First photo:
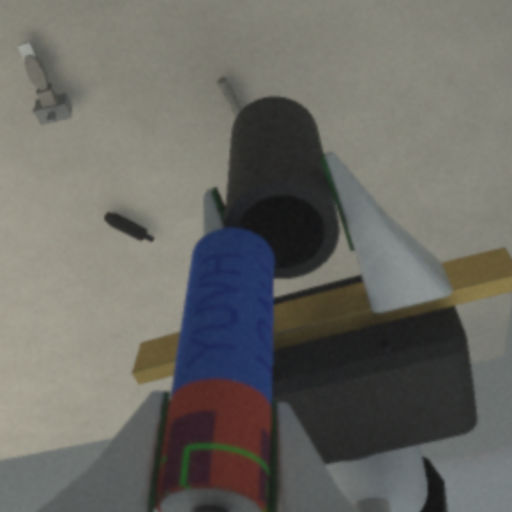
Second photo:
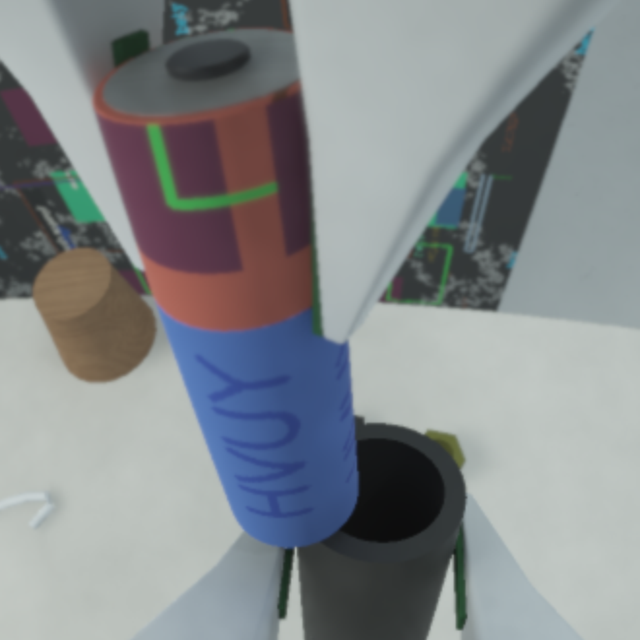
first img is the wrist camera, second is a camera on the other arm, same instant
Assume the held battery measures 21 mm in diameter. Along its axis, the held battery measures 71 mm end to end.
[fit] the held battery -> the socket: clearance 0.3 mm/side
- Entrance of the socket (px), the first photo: x=281, y=232
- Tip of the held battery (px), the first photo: x=232, y=259
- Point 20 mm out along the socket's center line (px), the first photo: x=284, y=280
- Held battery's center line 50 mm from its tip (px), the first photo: x=218, y=423
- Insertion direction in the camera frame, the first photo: [0.07, -0.73, 0.67]
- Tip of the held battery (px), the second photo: x=293, y=490
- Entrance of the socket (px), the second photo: x=380, y=487
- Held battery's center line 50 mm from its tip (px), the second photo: x=241, y=239
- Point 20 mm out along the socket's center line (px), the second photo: x=388, y=402
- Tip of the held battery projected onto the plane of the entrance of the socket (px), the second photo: x=293, y=495
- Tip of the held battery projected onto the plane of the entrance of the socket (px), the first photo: x=233, y=256
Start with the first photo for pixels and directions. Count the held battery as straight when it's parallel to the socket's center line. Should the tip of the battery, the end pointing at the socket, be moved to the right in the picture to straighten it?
No
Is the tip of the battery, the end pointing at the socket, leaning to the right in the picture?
Yes
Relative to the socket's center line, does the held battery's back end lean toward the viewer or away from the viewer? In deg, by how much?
Away, 6 degrees
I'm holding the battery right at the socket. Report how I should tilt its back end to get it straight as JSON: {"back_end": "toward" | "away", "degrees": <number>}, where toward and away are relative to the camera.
{"back_end": "toward", "degrees": 6}
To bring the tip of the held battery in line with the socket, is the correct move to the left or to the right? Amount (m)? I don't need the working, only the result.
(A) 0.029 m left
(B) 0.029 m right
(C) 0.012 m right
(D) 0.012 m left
C
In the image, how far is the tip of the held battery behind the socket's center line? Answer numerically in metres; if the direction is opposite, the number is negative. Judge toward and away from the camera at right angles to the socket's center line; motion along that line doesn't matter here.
0.007
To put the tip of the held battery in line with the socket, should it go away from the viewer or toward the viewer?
Toward
